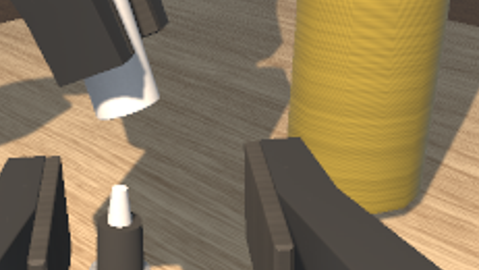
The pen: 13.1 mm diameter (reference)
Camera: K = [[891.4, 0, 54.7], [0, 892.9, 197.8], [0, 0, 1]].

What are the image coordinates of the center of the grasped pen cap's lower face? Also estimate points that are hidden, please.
(128, 107)

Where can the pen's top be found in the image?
(119, 188)

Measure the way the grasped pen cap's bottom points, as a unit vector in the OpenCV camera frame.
[0.34, 0.90, 0.28]

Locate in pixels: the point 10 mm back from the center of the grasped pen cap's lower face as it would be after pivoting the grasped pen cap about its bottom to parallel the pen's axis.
(128, 68)

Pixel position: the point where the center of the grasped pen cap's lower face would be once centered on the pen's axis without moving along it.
(119, 102)

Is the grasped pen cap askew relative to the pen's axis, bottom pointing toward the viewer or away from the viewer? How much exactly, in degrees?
toward, 9.1 degrees

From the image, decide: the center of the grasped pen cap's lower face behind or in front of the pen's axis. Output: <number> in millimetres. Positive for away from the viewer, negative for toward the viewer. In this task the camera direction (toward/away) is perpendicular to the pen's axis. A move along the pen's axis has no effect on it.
-3.3

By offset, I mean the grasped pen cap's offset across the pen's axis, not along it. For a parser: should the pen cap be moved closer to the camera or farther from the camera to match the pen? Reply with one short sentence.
It should be moved farther from the camera.

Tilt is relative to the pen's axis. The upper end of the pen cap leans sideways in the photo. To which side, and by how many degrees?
Left, 18.2°

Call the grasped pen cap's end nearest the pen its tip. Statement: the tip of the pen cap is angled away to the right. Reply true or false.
true
